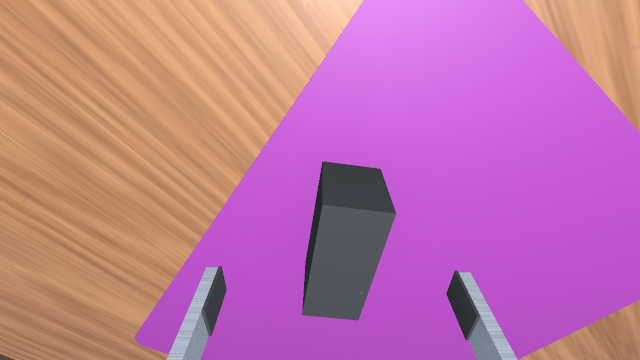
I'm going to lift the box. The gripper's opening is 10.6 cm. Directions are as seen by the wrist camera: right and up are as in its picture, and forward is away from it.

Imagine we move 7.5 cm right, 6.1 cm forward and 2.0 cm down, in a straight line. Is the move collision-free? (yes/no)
no

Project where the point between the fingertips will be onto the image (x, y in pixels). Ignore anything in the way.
(442, 278)
